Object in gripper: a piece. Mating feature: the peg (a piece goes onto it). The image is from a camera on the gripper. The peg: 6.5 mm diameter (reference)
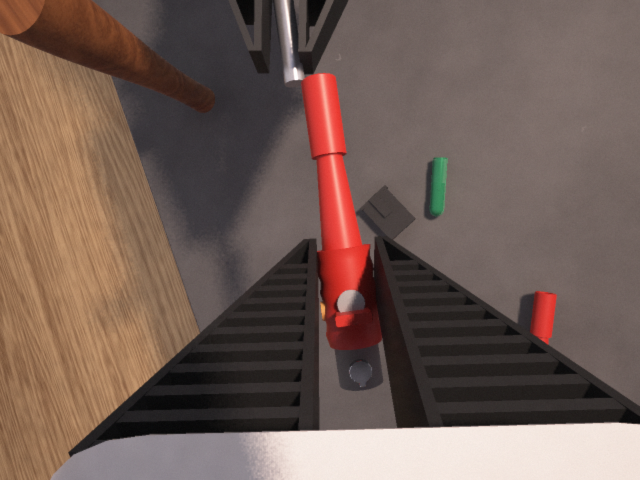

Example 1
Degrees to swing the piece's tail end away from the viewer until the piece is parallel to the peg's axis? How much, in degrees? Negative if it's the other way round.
0

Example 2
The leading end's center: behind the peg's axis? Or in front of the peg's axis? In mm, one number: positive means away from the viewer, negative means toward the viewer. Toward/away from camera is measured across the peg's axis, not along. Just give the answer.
-1

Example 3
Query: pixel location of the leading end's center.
[318, 79]

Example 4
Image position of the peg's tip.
[294, 83]

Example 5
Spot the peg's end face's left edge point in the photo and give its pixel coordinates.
[284, 85]

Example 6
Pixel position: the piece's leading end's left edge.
[300, 82]

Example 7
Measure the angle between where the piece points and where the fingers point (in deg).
62 degrees

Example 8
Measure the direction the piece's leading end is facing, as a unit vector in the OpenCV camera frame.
[-0.14, -0.99, -0.01]

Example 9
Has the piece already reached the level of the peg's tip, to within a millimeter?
Yes

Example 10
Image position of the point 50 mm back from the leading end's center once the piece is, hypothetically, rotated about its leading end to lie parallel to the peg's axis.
[340, 237]

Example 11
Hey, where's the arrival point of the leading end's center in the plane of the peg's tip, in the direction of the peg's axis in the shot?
[318, 79]
